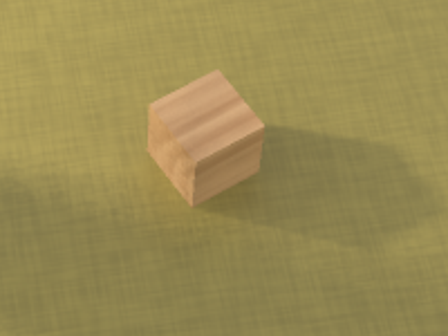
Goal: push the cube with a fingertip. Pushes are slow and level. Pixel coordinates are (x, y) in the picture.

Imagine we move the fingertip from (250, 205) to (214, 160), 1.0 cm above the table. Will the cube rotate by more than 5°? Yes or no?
No
